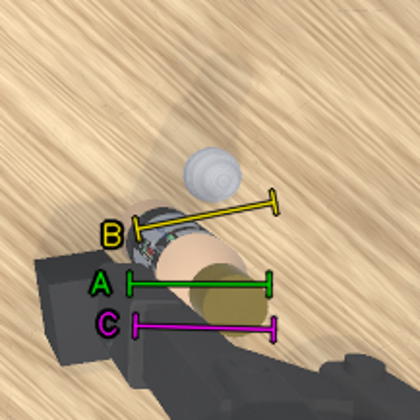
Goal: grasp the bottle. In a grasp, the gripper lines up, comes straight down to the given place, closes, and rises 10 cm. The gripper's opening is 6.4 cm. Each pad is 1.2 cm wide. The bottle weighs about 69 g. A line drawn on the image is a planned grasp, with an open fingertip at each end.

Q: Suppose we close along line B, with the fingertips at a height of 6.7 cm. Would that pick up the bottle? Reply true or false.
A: false
